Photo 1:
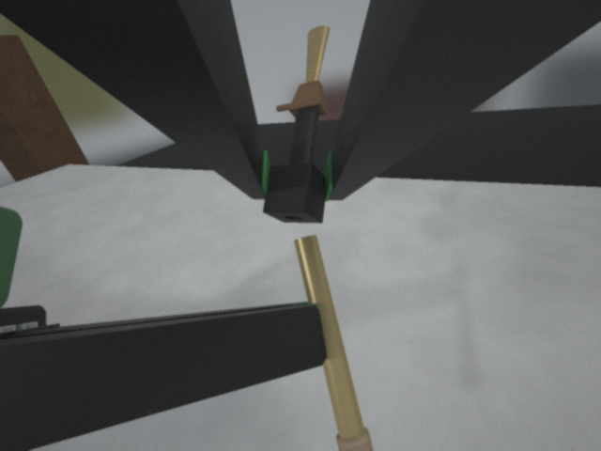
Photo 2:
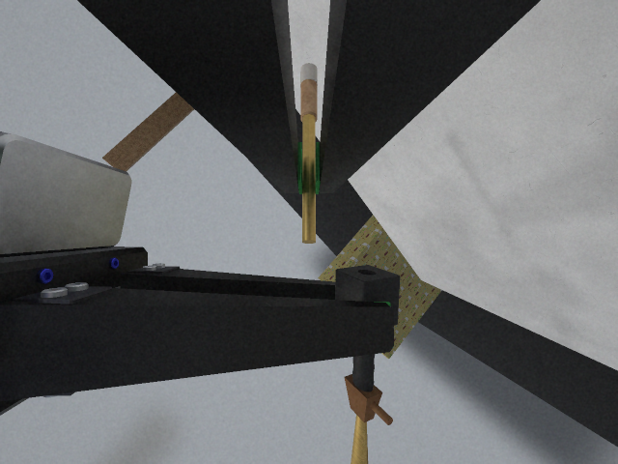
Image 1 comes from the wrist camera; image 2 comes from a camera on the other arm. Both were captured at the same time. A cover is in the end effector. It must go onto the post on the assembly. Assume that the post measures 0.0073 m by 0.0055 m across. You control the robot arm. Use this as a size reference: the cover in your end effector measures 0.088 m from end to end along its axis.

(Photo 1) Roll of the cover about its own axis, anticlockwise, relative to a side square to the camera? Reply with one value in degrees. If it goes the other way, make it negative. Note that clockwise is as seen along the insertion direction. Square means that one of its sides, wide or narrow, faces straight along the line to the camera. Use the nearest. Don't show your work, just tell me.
-30

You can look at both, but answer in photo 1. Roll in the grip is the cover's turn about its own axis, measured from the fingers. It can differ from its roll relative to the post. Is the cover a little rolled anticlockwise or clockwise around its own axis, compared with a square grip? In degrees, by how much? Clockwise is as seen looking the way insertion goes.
clockwise, 28°

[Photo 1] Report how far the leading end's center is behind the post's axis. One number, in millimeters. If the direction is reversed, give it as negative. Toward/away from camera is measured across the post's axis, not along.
22.2

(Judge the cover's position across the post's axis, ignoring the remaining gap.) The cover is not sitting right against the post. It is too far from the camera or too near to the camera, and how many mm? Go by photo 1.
Too far from the camera, by 22.2 mm.

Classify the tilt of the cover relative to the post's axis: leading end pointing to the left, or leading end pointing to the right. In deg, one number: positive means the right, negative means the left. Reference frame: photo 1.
-20

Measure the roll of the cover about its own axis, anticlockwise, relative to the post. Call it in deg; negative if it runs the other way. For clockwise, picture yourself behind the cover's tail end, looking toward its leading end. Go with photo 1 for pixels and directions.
-28

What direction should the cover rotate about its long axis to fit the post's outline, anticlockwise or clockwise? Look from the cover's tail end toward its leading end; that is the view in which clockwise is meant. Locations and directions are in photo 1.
anticlockwise
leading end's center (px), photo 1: x=293, y=218
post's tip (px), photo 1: x=305, y=238
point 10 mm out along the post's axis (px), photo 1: x=297, y=207
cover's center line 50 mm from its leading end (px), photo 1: x=308, y=105
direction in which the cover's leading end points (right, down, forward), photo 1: [-0.13, 0.97, -0.19]
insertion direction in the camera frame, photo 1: [0.23, 0.95, -0.19]
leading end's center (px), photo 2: x=366, y=272
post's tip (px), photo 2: x=309, y=241
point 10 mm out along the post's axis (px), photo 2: x=309, y=267
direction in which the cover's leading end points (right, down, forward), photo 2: [0.01, -0.99, -0.13]
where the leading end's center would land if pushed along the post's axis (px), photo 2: x=365, y=241
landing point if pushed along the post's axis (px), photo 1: x=300, y=247
